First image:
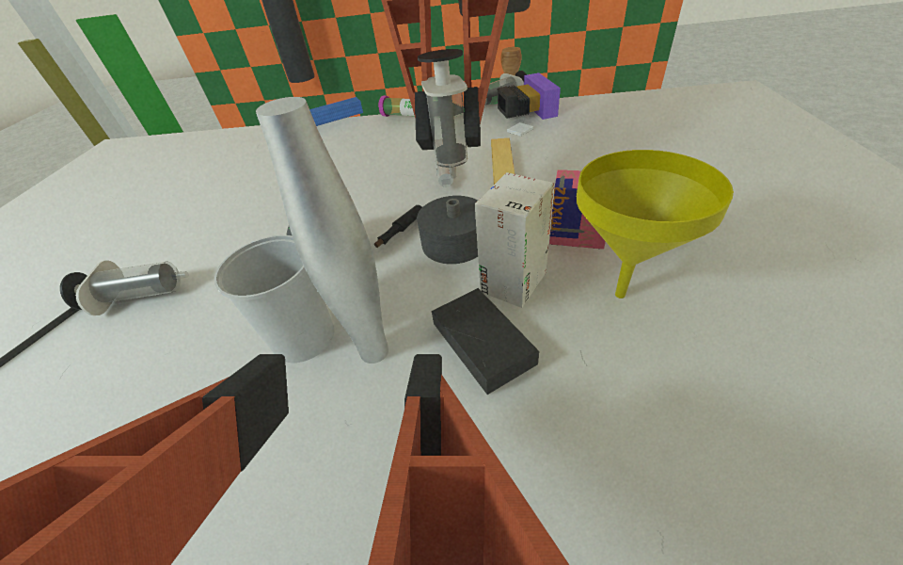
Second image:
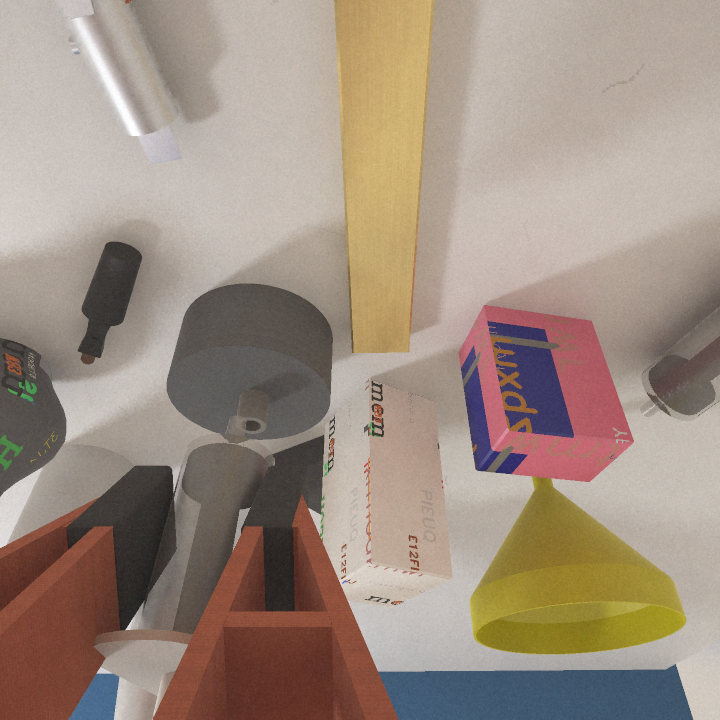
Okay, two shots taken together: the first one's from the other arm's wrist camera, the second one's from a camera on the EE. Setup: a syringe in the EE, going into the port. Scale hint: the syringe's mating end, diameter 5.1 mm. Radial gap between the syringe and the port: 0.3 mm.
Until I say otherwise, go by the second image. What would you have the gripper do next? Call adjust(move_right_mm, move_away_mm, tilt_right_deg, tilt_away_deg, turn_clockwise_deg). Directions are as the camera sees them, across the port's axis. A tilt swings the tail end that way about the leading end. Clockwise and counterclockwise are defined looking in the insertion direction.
adjust(3.5, 16.0, 2, 4, 0)
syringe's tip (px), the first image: (453, 177)
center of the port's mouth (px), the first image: (452, 202)
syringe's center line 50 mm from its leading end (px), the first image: (444, 96)
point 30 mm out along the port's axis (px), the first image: (447, 159)
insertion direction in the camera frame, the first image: [0.10, 0.72, 0.68]
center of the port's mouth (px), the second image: (250, 425)
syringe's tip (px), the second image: (238, 420)
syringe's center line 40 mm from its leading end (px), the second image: (205, 581)
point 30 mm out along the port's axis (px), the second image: (236, 529)
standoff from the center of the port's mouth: 8.9 mm
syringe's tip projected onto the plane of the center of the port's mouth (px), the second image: (242, 391)
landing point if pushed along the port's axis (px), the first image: (454, 188)
